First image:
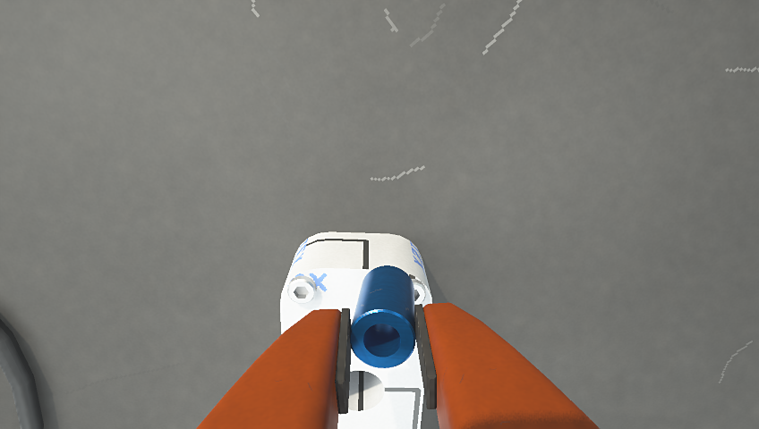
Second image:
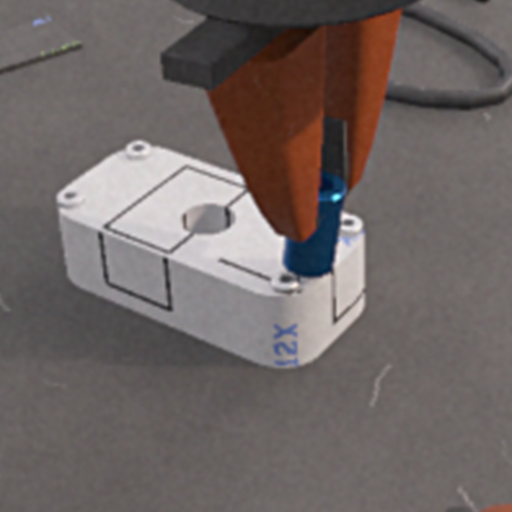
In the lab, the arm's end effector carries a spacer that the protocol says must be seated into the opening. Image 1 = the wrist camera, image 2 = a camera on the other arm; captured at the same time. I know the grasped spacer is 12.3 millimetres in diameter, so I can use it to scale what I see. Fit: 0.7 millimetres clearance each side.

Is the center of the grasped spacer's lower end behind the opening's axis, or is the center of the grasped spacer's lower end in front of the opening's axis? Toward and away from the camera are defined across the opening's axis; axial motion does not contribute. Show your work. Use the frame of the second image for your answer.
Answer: The second image: tip at (308, 262), opening at (207, 219)
The first image: tip at (387, 290), opening at (358, 391)
Let g be the gap along the axis, d the offset away from the second image's camera, and s the offset to the right in the second image
s ≈ 22.8 mm
In the second image it looks -11.6 mm out along the axis: 0.82 g + 0.57 d - 0.02 s = -11.6
In the first image it looks 6.0 mm across the axis (right is positive): -0.8 d - 0.61 s = 6.0
Solving: g = 3.7 mm, d = -24.9 mm
Answer: In front

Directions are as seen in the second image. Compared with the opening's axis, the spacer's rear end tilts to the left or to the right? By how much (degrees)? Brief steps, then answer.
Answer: Tip at (308, 262)
20 mm back along its center line: (318, 188)
If it were straight, that would be at (305, 189)
The difference has a component of 12.4 px to the right
At about 4.59 px/mm, that's 12.4 / 4.59 = 2.7 mm
Its rear end leans asin(2.7 / 20) = 8° that way, so its tip points to the left
Answer: 8° right
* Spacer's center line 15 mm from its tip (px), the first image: (383, 323)
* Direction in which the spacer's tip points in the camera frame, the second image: [-0.11, 0.83, 0.55]
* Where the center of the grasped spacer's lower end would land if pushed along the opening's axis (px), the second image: (308, 275)
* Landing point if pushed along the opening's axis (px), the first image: (387, 282)

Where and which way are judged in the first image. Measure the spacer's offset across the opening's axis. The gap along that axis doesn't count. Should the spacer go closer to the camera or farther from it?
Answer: Farther

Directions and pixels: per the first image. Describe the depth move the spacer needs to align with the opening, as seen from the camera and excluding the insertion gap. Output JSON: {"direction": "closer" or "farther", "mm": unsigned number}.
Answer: {"direction": "farther", "mm": 32.9}
